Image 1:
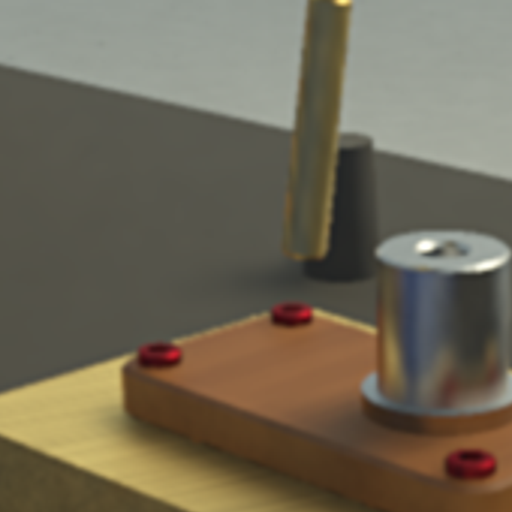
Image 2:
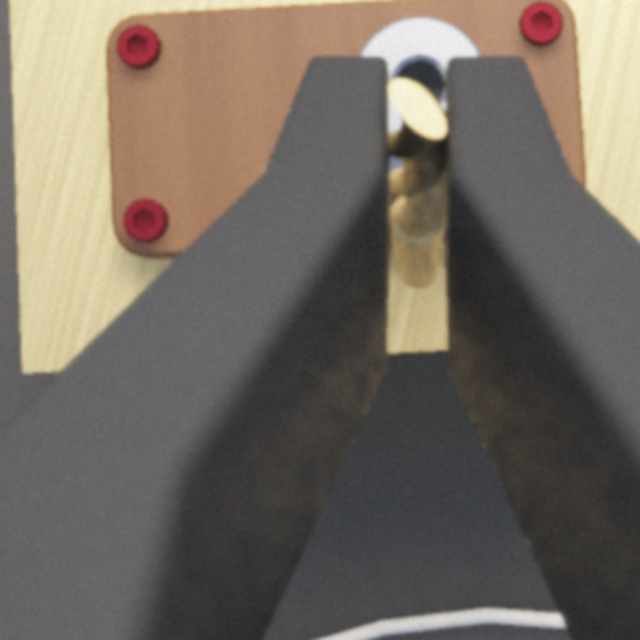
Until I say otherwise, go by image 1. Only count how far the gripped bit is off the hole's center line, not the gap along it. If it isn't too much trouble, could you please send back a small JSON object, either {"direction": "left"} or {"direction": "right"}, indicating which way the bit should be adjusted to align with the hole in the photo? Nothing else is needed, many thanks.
{"direction": "right"}

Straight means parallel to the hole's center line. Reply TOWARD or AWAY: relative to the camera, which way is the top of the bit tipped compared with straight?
AWAY

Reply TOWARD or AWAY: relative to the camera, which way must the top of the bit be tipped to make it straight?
TOWARD

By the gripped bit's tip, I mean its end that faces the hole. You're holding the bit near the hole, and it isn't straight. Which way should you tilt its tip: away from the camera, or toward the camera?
away

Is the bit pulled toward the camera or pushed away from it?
pulled

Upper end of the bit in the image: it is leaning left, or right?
right
